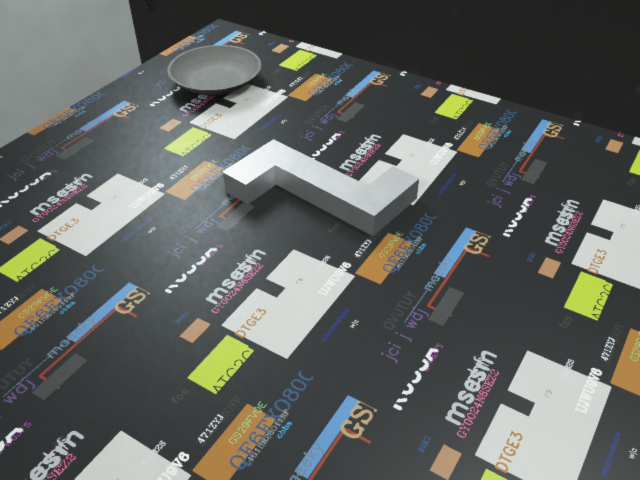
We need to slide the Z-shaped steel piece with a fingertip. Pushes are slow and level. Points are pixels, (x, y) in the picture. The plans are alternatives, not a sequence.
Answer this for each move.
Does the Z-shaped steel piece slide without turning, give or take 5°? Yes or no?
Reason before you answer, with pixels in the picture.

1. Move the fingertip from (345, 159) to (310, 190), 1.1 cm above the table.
Center of mass: (320, 185)
Looking along the push, its line passes 0.5 cm right of the center of mass.
Pushing on the right turns it counterclockwise.
Answer: No

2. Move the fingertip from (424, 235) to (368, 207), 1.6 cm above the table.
Center of mass: (320, 185)
Looking along the push, its line passes 0.1 cm left of the center of mass.
That leaves almost no lever to turn it.
Answer: Yes

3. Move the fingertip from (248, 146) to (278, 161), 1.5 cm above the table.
Center of mass: (320, 185)
The line of the push goes through the center of mass.
That leaves almost no lever to turn it.
Answer: Yes
